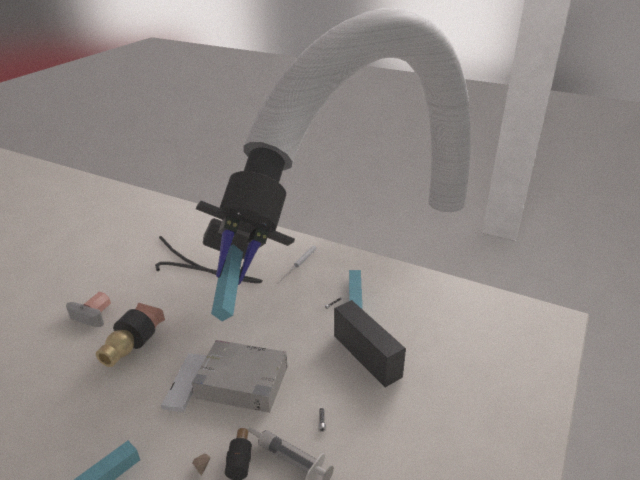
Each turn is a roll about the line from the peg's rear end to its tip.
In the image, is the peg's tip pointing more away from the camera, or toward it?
toward
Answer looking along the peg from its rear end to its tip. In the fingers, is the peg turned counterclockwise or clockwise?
counterclockwise
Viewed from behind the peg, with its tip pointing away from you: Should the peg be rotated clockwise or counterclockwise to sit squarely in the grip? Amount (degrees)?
23.6° clockwise
